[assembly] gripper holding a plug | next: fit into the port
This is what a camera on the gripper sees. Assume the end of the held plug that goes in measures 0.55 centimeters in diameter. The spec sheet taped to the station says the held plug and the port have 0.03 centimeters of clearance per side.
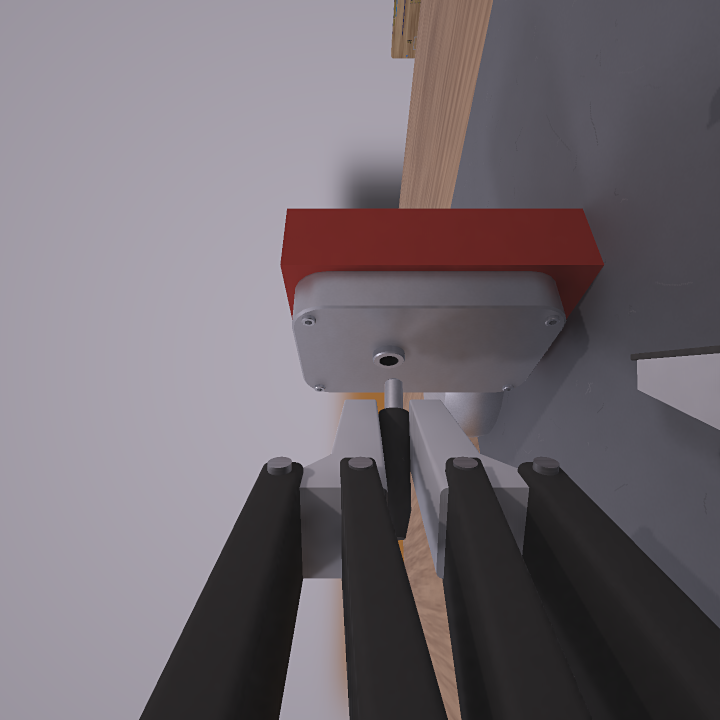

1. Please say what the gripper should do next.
Tilt the plug's rear end 2.3° right, pivoting on its tip. Shift the plug 0.0012 m left and 0.0010 m farther from the camera. Then slide it straight in.
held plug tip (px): (393, 381)
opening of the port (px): (388, 360)
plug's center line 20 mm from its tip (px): (393, 443)
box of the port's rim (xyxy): [379, 355, 398, 365]
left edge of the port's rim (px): (379, 361)
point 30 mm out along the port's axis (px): (392, 451)
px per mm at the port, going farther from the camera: 1.6
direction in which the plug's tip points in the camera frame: [0.04, -0.86, 0.51]
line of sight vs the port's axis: 59.5°
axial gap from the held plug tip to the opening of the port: 0.0078 m
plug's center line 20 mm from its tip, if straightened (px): (396, 443)
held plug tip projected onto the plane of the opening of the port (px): (392, 359)
